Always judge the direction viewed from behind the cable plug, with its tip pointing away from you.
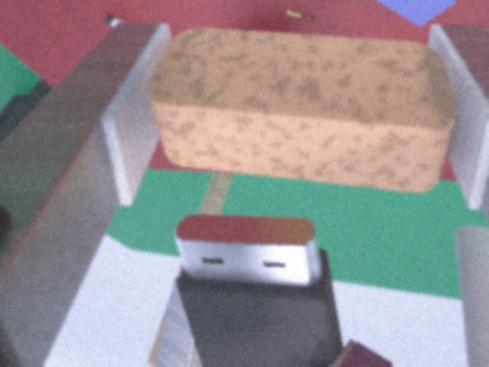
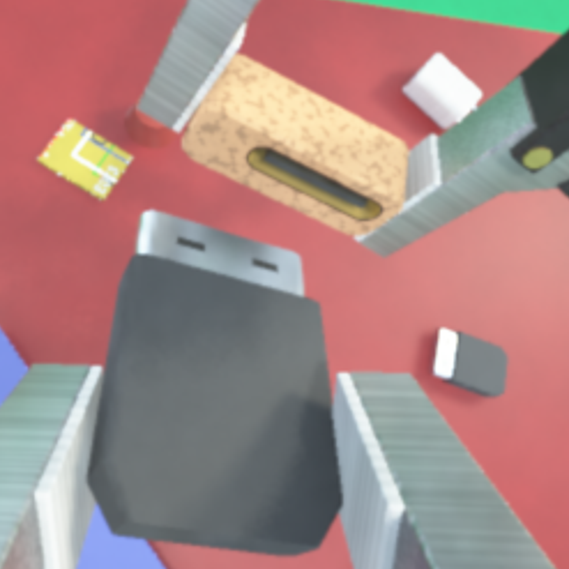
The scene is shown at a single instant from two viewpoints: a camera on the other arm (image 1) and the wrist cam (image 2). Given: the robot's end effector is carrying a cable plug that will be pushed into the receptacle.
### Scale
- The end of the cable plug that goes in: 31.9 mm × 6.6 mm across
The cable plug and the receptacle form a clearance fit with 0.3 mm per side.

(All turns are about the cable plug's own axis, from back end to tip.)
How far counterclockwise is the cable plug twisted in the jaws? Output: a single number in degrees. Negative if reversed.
-23

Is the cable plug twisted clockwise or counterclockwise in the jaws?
Clockwise
